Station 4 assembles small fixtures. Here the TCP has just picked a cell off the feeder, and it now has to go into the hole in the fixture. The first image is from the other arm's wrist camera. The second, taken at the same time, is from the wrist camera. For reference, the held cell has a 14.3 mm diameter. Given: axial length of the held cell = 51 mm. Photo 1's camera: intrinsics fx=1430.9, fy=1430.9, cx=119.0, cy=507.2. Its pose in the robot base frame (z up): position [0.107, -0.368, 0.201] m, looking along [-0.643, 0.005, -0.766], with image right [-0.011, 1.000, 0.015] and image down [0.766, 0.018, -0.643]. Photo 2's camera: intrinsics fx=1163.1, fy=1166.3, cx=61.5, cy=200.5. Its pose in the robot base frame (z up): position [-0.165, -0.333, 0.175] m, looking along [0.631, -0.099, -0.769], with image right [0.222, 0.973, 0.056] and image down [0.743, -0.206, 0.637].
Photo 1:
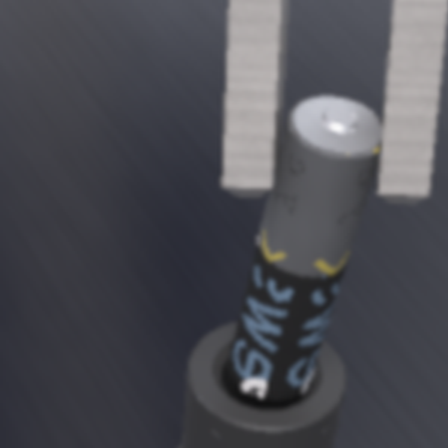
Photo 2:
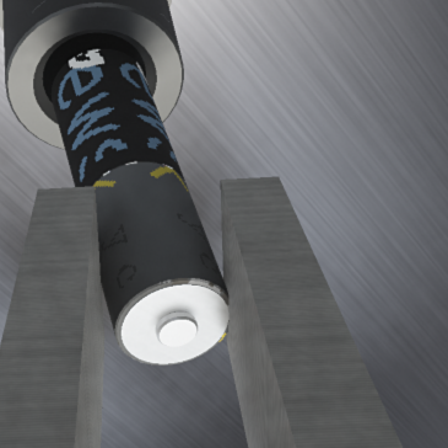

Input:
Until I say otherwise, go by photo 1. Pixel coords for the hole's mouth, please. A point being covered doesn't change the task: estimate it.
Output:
(267, 371)
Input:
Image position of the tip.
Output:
(269, 370)
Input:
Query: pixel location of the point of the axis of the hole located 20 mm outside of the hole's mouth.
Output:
(278, 281)
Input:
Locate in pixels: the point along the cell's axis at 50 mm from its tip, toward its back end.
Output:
(338, 124)
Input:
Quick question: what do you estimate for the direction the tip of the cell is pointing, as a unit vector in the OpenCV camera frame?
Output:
[-0.12, 0.62, 0.77]
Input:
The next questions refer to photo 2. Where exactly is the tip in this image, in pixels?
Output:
(97, 88)
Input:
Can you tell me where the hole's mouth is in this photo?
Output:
(95, 83)
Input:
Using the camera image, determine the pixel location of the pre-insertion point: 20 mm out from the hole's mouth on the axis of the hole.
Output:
(106, 164)
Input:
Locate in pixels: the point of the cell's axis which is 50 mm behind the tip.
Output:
(175, 325)
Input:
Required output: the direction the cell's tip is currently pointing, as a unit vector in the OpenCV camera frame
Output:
[-0.16, -0.63, 0.76]
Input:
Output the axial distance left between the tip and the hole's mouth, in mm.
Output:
0.8 mm
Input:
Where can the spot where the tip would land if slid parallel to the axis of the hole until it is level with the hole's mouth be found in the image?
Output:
(97, 85)
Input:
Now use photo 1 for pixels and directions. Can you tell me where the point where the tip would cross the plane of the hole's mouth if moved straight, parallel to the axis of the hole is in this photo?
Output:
(268, 373)
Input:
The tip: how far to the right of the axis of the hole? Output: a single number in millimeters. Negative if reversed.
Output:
+0.3
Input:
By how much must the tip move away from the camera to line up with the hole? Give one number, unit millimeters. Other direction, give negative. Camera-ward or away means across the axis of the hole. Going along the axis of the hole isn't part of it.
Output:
+0.5
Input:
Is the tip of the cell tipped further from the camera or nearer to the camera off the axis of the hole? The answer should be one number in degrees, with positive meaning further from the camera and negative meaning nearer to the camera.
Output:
0
